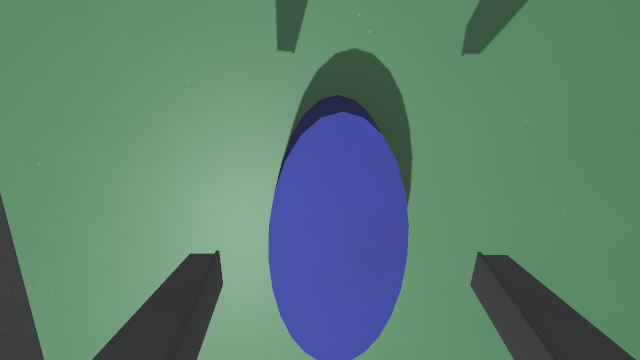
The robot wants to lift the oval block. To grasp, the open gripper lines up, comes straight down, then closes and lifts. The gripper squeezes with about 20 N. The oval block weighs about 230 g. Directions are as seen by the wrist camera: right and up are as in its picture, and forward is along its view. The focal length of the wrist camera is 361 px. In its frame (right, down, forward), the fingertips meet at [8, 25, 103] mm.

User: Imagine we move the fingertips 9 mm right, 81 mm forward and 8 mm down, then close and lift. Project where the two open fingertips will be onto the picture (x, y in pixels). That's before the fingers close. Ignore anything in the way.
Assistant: [283, 244] and [424, 245]

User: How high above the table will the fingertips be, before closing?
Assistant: 22 mm

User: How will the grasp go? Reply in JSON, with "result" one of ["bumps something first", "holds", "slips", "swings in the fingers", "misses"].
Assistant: {"result": "bumps something first"}
